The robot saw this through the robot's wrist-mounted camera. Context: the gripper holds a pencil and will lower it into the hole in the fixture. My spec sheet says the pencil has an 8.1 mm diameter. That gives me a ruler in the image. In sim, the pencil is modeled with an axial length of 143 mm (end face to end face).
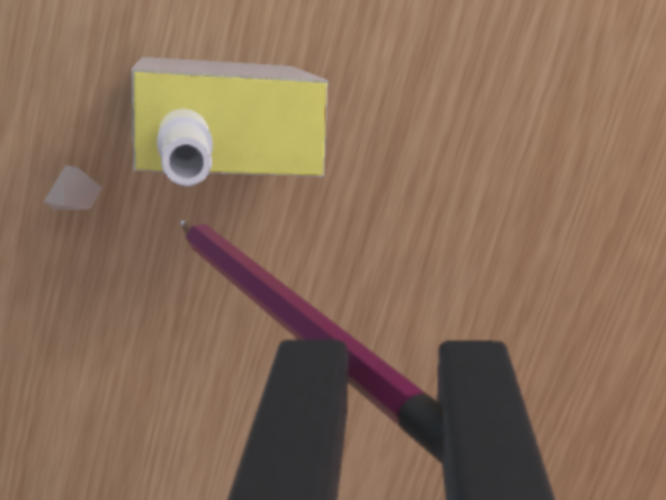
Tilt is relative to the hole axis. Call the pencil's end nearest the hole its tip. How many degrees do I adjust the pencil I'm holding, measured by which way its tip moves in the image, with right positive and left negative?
18°
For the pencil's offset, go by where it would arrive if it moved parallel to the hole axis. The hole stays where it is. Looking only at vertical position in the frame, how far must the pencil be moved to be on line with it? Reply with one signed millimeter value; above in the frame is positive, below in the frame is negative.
+14.2 mm
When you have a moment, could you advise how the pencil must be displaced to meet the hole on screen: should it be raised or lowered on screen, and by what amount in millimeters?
Raised, 14.2 mm
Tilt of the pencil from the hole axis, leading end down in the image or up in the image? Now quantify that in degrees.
Up, 5°
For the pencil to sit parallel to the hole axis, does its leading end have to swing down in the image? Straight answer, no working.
Yes
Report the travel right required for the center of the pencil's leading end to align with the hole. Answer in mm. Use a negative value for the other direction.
+2.8
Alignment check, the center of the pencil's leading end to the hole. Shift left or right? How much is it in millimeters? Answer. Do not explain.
Right, 2.8 mm
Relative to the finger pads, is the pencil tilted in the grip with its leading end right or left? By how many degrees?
Left, 31°
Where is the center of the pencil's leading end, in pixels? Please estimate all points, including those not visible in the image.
(181, 222)
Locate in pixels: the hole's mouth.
(186, 161)
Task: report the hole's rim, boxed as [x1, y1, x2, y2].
[169, 144, 203, 178]
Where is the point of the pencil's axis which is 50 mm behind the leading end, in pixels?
(247, 275)
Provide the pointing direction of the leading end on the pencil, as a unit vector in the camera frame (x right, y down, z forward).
[-0.51, -0.36, 0.78]
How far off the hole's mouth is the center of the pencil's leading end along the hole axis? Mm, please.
Unclear from nearly end-on: roughly 3 to 33 mm. A look from the side would help.
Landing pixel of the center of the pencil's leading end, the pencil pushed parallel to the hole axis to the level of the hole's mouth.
(181, 206)
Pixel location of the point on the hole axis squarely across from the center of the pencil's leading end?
(187, 173)
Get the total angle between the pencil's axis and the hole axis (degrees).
19°
